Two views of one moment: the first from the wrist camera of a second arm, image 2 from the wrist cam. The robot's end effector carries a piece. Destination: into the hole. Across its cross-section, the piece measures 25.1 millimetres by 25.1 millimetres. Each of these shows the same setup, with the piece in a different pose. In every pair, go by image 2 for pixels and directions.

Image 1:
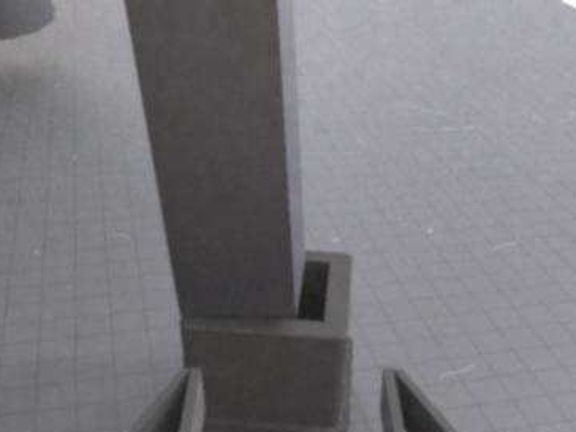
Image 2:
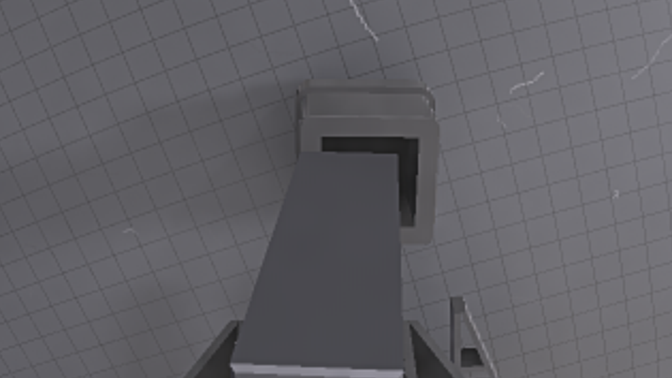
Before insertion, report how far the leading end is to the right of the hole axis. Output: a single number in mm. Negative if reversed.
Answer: -6

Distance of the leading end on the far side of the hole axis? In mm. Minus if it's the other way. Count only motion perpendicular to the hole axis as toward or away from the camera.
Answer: +3

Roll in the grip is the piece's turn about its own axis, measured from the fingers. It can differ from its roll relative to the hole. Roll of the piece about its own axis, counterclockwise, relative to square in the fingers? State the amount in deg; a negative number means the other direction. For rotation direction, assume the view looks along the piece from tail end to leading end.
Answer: 0

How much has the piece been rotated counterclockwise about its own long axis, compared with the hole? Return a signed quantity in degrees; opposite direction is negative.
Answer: 0
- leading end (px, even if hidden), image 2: (348, 196)
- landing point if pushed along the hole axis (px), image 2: (348, 194)
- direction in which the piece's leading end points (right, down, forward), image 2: [0.08, -0.52, 0.85]

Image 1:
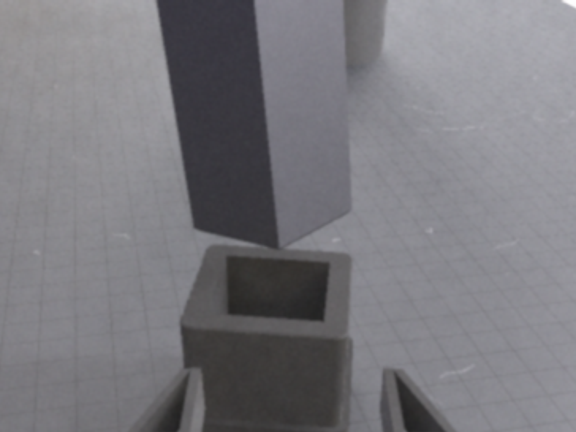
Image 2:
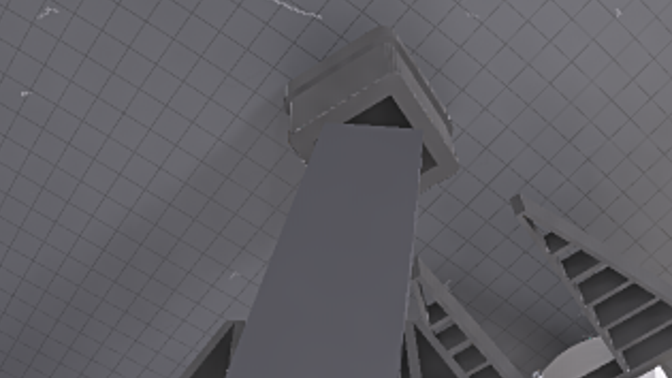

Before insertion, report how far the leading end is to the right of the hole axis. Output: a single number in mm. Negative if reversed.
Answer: -2

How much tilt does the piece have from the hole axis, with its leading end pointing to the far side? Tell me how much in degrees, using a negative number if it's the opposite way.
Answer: +3

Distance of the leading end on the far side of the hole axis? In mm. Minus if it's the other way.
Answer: -3

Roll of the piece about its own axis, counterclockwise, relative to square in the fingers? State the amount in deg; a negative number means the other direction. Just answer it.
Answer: 0

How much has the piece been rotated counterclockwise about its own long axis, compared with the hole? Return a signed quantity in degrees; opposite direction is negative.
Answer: -34
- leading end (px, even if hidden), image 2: (372, 168)
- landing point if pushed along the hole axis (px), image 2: (368, 144)
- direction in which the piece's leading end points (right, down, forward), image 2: [0.15, -0.61, 0.78]

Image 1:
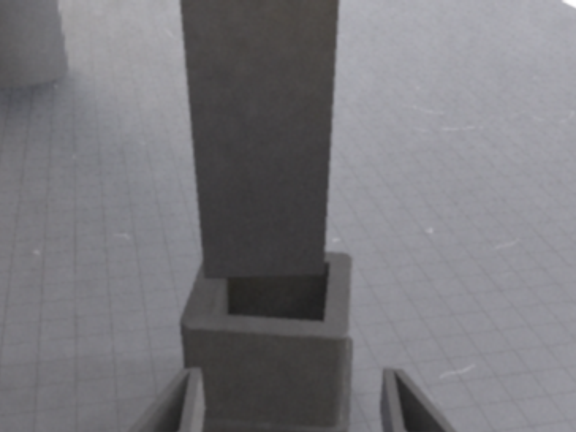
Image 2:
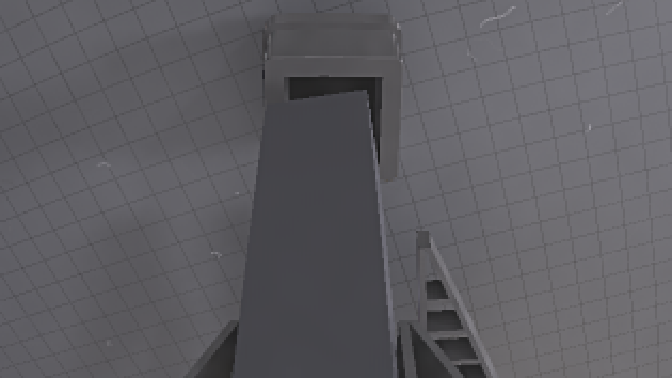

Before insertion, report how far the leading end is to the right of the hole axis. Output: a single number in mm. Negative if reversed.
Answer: -2

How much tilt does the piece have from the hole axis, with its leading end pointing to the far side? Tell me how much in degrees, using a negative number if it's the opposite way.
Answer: -6

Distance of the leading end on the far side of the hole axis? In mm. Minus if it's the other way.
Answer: 0

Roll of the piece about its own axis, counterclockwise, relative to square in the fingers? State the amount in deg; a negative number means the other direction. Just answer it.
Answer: +9

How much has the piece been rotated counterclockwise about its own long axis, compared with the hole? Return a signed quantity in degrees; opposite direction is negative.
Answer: +9
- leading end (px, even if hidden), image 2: (324, 137)
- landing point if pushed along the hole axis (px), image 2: (324, 121)
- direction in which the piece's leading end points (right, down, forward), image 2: [0.00, -0.71, 0.71]
